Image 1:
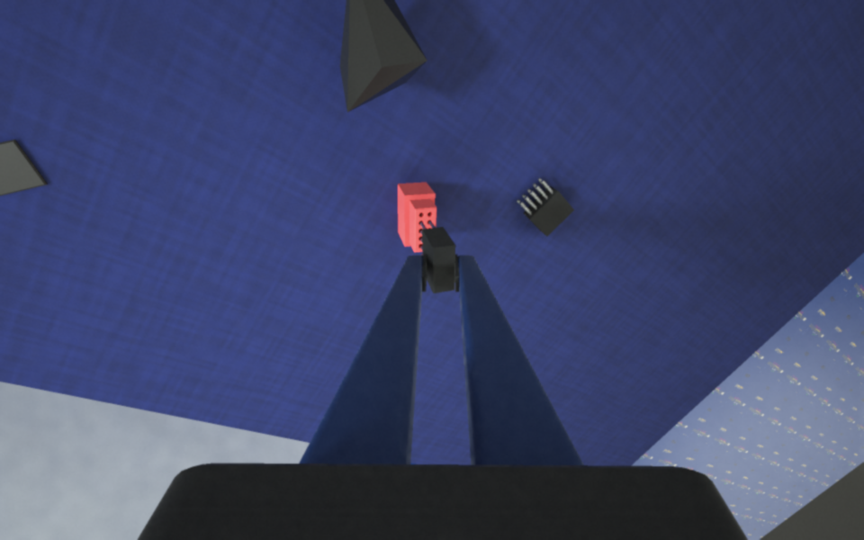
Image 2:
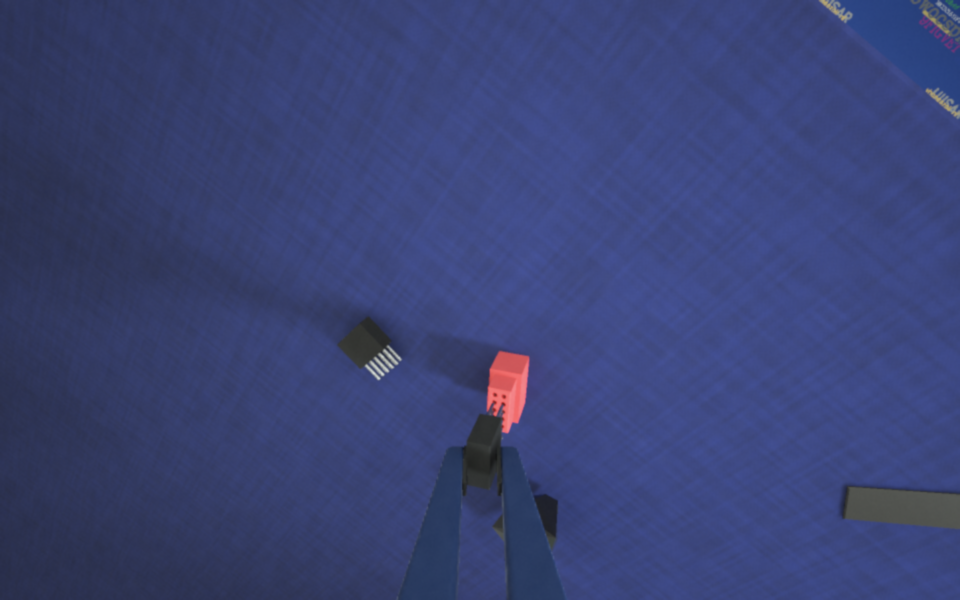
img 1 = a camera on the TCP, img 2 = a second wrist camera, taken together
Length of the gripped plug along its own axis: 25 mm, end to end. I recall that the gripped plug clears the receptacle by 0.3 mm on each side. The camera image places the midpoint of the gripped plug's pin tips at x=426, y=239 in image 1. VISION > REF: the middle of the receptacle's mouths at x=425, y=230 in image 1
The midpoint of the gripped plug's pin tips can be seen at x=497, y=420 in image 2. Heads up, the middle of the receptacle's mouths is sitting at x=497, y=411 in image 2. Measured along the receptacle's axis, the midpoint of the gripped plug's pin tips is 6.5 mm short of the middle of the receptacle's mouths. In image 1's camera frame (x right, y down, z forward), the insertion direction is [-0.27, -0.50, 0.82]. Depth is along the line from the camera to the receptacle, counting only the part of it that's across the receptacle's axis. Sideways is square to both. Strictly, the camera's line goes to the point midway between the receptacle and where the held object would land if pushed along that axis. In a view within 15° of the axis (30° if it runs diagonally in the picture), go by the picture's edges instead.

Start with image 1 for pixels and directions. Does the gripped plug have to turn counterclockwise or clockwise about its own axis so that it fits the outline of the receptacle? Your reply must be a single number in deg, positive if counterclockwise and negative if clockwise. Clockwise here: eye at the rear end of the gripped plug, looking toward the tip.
-2
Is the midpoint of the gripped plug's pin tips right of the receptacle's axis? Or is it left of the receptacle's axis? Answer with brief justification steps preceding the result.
Tip at x=426, y=239, receptacle at x=425, y=230
Gap along the axis ≈ 6.5 mm
Pushed straight in, it lands at x=422, y=232
Its miss has a component of 3.4 px left
Scale that way ≈ 2.44 px/mm
Offset = 3.4 / 2.44 = 1.4 mm
Answer: left
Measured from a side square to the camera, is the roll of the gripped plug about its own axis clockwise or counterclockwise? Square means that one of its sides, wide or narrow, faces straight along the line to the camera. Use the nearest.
clockwise
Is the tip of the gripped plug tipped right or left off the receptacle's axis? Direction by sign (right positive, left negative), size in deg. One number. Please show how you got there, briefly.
Tip at x=426, y=239
20 mm back along its center line: x=440, y=263
If it were straight, that would be at x=440, y=263
The difference has a component of 0.0 px left
At about 2.79 px/mm, that's 0.0 / 2.79 = 0.0 mm
Its rear end leans asin(0.0 / 20) = 0° that way
Answer: 0
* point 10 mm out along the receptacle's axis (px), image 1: x=431, y=241
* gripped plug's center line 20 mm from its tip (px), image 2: x=482, y=456
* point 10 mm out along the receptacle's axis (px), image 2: x=491, y=426
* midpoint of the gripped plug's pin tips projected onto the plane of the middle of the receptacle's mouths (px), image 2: x=501, y=410
